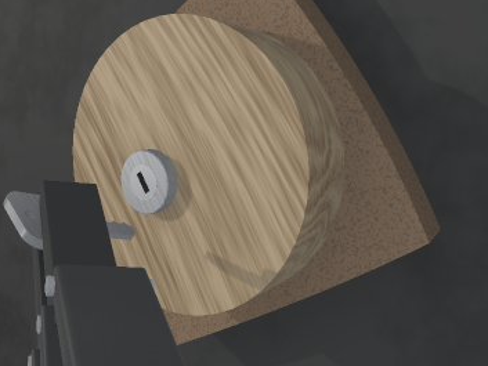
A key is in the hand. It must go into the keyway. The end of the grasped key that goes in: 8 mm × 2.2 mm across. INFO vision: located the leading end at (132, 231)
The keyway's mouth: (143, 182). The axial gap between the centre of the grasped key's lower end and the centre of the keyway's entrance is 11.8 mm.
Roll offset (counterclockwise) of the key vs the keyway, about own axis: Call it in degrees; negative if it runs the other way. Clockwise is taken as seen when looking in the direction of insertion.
27

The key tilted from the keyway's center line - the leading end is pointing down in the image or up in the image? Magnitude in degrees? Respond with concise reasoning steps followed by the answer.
Leading end at (132, 231)
50 mm back along its center line: (18, 217)
If it were straight, that would be at (19, 258)
The difference has a component of 40.3 px up in the image
At about 3.23 px/mm, that's 40.3 / 3.23 = 12.5 mm
Its tail end leans asin(12.5 / 50) = 14° that way, so its leading end points down in the image
=> Down, 14 degrees

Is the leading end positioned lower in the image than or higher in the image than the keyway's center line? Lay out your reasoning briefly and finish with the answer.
Leading end at (132, 231), keyway at (143, 182)
Gap along the axis ≈ 11.8 mm
Pushed straight in, it lands at (153, 226)
Its miss has a component of 45.1 px down in the image
Scale that way ≈ 2.59 px/mm
Offset = 45.1 / 2.59 = 17.4 mm
=> Lower
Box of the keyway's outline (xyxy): [136, 171, 149, 194]
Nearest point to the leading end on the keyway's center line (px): (121, 185)
